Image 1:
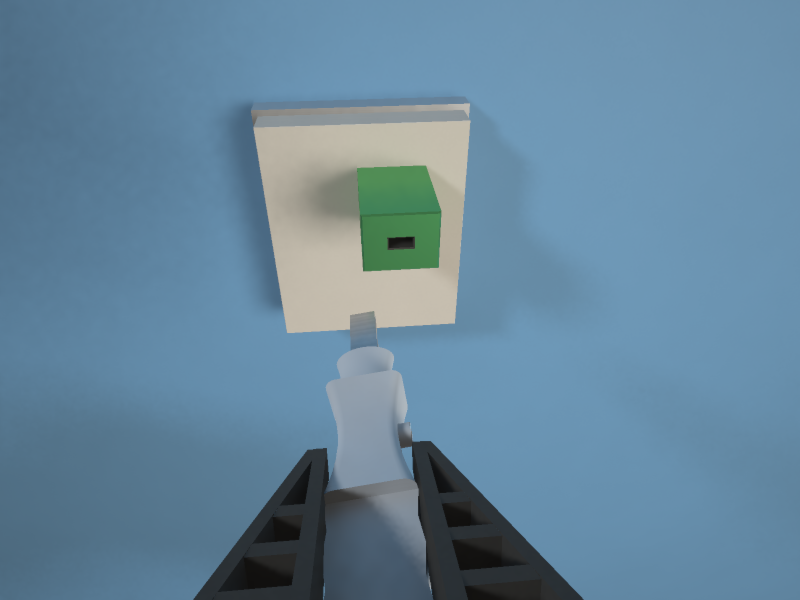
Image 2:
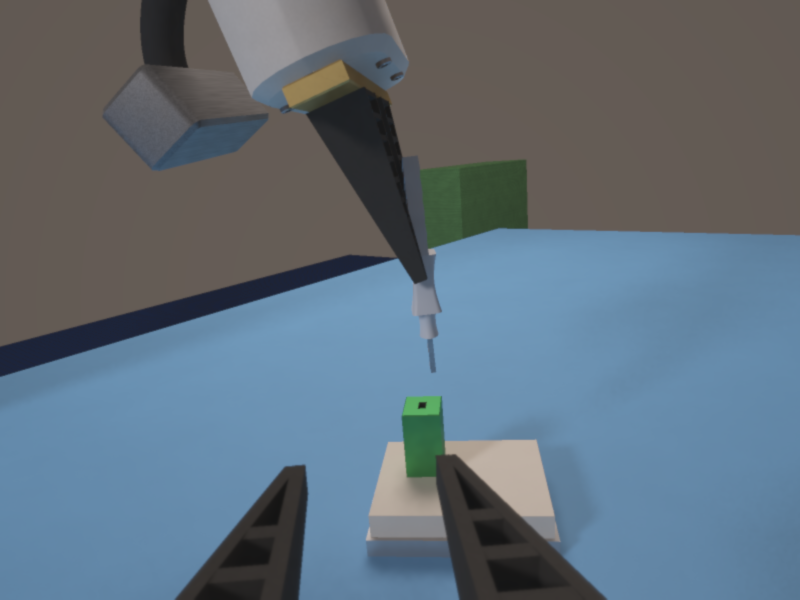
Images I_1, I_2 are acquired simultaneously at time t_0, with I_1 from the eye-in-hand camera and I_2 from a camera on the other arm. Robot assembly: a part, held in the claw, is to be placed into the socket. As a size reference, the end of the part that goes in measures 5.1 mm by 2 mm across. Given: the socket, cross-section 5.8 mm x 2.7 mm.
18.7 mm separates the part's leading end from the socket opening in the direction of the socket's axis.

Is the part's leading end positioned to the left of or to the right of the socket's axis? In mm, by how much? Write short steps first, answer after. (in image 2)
Tip at (433, 370), socket at (422, 405)
Gap along the axis ≈ 18.7 mm
Pushed straight in, it lands at (436, 415)
Its miss has a component of 13.1 px to the right
Scale that way ≈ 2.54 px/mm
Offset = 13.1 / 2.54 = 5.2 mm
Final answer: Right, 5.2 mm

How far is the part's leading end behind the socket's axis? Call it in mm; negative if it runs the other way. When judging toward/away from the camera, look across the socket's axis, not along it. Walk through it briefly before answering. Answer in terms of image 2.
Image 2: tip at (433, 370), socket at (422, 405)
Image 1: tip at (362, 316), socket at (401, 243)
Let g be the gap along the axis, d the offset away from image 2's camera, and s the offset to the right in image 2
s ≈ 5.2 mm
In image 2 it looks 12.6 mm out along the axis: 0.91 g + 0.42 d - 0.01 s = 12.6
In image 1 it looks -10.6 mm across the axis (right is positive): 1.0 d - 0.06 s = -10.6
Solving: g = 18.7 mm, d = -10.3 mm
Final answer: -10.3

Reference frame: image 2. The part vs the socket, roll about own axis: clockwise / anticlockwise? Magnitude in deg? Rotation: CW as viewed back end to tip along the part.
Anticlockwise, 8°

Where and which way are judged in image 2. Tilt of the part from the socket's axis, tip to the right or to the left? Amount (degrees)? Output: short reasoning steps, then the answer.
Tip at (433, 370)
50 mm back along its center line: (418, 239)
If it were straight, that would be at (424, 238)
The difference has a component of 5.6 px to the left
At about 2.82 px/mm, that's 5.6 / 2.82 = 2.0 mm
Its back end leans asin(2.0 / 50) = 2° that way, so its tip points to the right
Final answer: Right, 2°
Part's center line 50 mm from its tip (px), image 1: (376, 543)
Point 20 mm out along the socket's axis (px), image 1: (410, 293)
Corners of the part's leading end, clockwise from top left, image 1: (349, 314), (374, 310), (375, 318), (351, 322)
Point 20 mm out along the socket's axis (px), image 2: (418, 358)
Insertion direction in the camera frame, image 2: [0.08, 0.97, 0.25]
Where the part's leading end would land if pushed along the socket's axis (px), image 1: (360, 267)

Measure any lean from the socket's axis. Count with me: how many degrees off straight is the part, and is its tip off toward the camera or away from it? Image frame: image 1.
2 degrees, away from the camera.

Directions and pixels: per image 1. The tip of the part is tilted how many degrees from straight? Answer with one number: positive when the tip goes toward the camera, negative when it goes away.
-2°

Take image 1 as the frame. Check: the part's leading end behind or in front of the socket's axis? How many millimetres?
Behind, 5.3 mm
